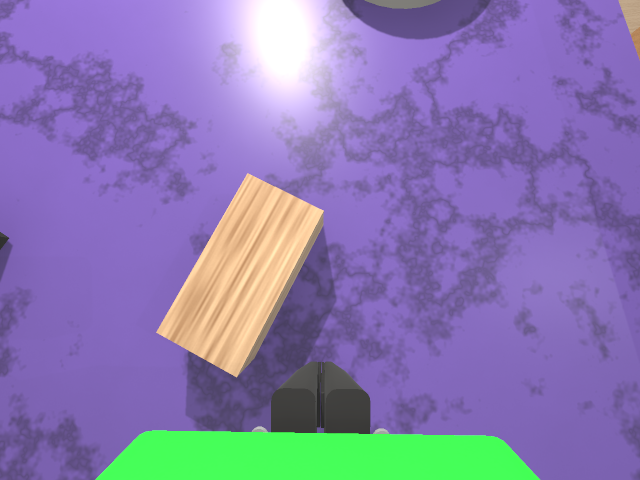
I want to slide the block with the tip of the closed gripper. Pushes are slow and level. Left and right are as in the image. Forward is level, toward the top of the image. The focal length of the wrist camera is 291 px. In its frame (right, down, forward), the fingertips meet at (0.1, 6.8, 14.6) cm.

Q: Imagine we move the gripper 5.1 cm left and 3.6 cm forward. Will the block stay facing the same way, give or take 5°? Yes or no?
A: No
